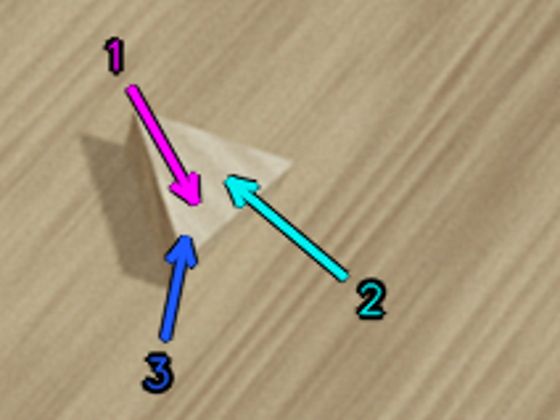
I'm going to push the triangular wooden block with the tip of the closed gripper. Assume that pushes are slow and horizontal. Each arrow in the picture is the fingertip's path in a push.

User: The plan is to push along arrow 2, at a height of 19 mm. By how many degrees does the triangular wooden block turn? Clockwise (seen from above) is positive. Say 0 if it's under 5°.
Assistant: -27
